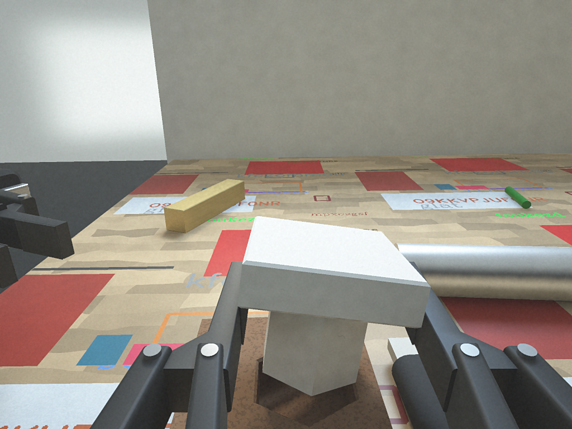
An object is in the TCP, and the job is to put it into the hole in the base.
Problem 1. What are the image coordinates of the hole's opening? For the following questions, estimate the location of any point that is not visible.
(304, 378)

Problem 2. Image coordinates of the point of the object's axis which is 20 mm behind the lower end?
(315, 315)

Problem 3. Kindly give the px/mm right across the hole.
2.6

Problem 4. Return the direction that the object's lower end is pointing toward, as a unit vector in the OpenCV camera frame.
[-0.13, 0.96, 0.23]

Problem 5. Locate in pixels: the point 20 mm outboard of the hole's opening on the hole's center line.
(304, 335)

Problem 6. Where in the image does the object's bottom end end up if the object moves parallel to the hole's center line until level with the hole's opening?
(307, 370)

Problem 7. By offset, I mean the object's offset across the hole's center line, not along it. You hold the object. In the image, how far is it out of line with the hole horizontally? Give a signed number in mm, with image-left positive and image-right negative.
-1.3 mm

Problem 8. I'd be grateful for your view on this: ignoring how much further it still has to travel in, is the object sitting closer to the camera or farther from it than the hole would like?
farther

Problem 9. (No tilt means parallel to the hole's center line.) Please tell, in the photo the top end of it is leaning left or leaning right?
right

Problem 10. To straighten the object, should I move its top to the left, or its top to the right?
Top to the left

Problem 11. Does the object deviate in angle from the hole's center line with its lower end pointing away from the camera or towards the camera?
Towards

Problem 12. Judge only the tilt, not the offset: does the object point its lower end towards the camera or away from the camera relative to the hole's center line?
Towards
